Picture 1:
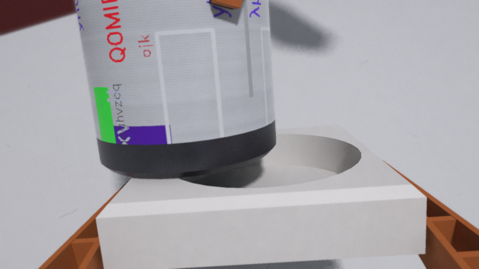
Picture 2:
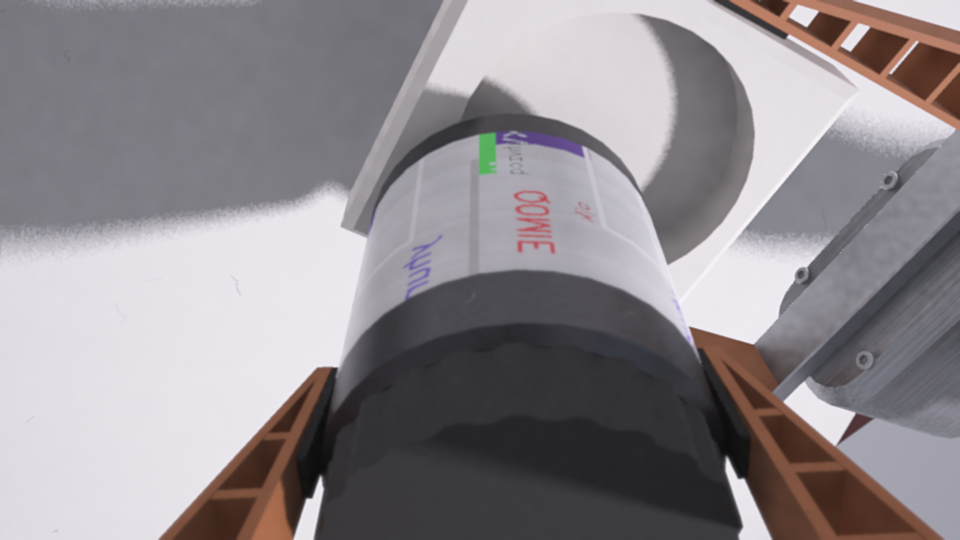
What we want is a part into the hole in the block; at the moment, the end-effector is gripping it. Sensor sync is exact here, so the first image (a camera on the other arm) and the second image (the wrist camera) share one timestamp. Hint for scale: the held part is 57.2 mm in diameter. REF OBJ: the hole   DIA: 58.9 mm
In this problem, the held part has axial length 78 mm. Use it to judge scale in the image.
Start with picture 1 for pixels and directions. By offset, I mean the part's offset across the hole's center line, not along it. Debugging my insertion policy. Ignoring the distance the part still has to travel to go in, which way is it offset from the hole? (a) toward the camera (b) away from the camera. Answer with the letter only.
b
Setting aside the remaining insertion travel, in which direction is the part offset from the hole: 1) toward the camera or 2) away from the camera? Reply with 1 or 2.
2
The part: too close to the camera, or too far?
Too far
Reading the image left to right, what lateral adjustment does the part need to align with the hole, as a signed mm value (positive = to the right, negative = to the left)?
+22.9 mm
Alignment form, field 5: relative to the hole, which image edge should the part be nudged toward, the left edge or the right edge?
Right edge
